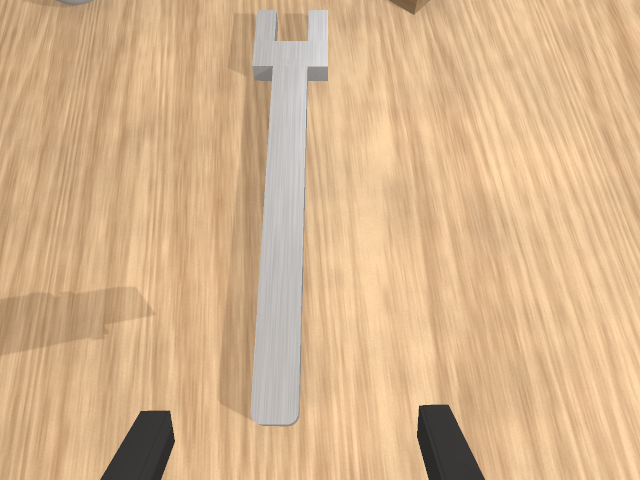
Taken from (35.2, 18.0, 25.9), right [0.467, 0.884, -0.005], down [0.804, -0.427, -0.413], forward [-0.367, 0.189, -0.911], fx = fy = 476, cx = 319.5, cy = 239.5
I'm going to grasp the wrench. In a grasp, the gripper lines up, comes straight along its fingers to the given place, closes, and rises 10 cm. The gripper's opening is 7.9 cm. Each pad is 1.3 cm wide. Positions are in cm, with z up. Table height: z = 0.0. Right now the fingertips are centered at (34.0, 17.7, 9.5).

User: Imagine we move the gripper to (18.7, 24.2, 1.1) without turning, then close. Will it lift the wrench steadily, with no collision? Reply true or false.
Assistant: true
